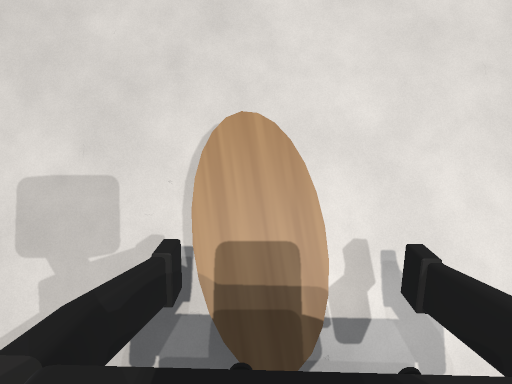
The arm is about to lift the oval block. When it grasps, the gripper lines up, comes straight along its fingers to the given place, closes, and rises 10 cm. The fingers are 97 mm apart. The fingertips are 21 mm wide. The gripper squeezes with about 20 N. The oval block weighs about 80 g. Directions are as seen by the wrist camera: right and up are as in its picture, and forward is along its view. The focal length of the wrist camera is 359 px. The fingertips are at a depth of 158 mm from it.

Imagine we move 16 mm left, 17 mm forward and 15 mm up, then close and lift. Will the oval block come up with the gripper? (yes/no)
yes

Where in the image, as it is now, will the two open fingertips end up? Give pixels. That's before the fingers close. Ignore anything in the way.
(156, 226) and (355, 230)
